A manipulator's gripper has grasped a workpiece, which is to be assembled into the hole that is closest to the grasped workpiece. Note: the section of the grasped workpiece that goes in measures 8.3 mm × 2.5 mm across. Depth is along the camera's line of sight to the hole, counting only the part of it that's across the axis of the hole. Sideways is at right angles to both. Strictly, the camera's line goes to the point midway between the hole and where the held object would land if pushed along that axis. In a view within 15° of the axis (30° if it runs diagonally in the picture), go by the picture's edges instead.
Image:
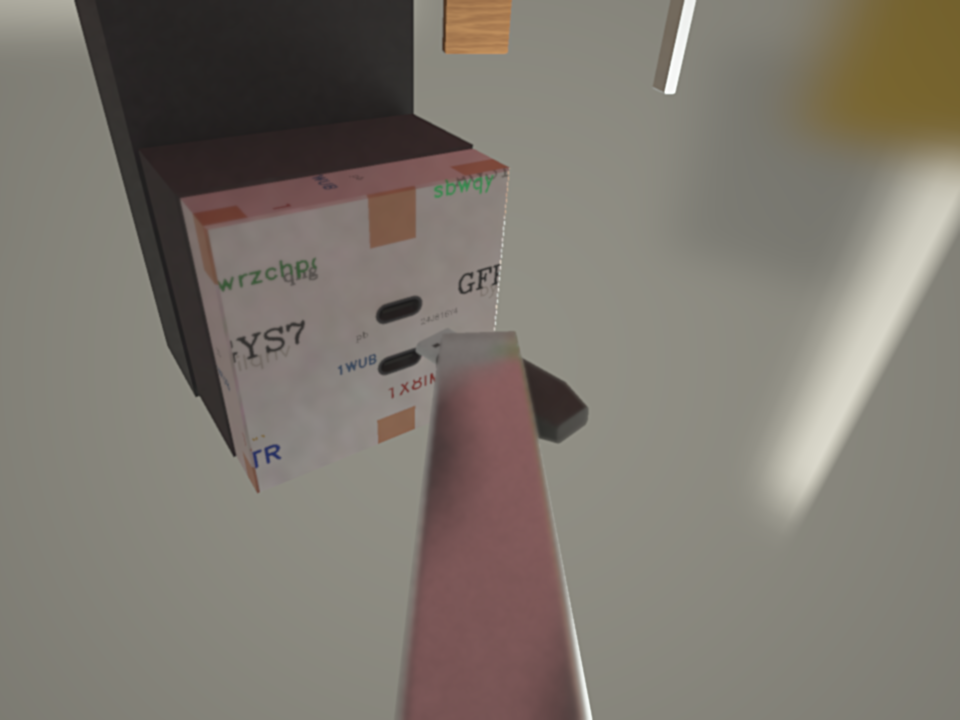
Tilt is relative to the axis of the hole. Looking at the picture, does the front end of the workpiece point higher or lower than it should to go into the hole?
lower
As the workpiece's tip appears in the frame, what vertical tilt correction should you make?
Tip tilted up
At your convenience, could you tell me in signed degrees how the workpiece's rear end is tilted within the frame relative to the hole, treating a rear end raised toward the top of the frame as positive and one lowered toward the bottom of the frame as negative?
+8°
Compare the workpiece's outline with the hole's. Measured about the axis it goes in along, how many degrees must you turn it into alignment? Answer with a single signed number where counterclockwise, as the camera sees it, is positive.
-3 degrees
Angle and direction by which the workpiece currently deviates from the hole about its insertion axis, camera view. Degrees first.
3° counterclockwise
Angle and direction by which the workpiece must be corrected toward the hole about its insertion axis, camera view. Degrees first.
3° clockwise
